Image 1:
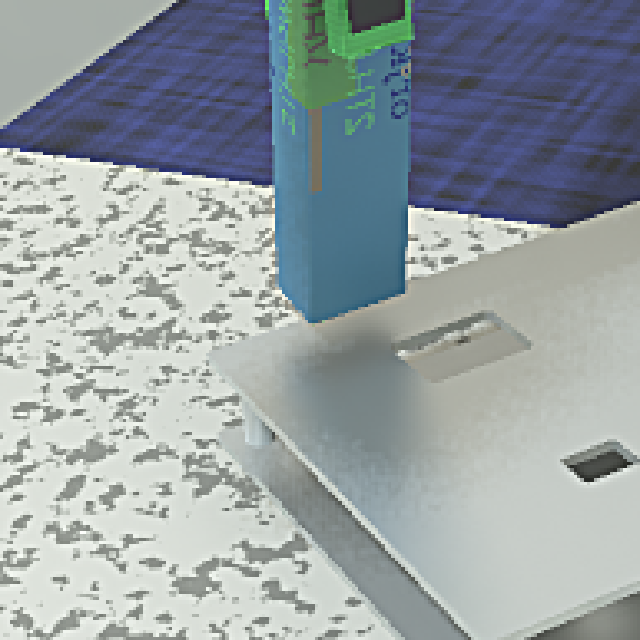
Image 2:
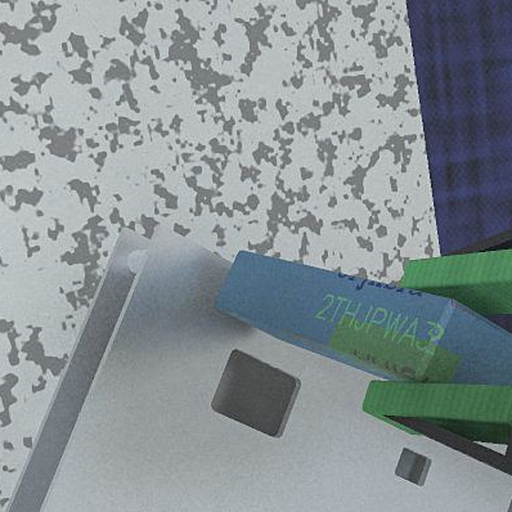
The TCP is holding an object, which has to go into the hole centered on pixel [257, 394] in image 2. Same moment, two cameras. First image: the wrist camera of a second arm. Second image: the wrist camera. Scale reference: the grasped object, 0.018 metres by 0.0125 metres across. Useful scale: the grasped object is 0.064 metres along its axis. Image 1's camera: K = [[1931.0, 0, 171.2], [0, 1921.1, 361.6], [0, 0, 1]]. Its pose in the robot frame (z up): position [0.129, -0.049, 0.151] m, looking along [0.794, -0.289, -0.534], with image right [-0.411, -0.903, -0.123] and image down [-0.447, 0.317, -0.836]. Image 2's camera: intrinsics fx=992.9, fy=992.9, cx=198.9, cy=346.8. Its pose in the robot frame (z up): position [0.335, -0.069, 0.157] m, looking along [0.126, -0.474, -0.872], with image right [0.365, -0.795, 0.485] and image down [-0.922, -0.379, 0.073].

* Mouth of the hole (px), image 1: (461, 345)
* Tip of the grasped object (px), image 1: (341, 291)
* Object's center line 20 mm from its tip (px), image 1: (340, 191)
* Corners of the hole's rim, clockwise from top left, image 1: (387, 345), (489, 309), (536, 345), (431, 384)
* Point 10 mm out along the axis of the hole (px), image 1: (458, 292)
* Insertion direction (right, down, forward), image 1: [0.12, 0.84, 0.53]
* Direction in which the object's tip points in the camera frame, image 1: [0.06, 0.77, 0.63]
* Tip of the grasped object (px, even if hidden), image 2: (259, 295)
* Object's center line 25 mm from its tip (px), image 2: (327, 316)
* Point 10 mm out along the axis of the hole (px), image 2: (283, 399)
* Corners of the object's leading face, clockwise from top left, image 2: (239, 253), (300, 287), (278, 335), (216, 303)
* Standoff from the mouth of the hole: 5.7 mm
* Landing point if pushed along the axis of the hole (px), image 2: (244, 294)
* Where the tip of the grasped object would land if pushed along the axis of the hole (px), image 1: (343, 321)

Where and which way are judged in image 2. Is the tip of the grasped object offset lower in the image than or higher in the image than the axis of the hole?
Higher

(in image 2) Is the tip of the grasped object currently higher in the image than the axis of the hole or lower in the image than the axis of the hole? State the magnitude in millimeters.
20.3 mm higher

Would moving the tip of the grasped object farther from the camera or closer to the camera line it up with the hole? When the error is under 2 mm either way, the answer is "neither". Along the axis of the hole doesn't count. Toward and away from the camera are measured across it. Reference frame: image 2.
Farther

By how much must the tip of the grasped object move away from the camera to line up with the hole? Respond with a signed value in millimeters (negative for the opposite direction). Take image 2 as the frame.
6.4

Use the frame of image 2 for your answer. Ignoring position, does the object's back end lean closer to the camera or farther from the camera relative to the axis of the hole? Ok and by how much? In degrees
2° closer

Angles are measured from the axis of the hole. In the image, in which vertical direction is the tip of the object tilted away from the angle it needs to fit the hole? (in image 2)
Up

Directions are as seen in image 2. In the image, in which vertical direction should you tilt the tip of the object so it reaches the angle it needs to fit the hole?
Down
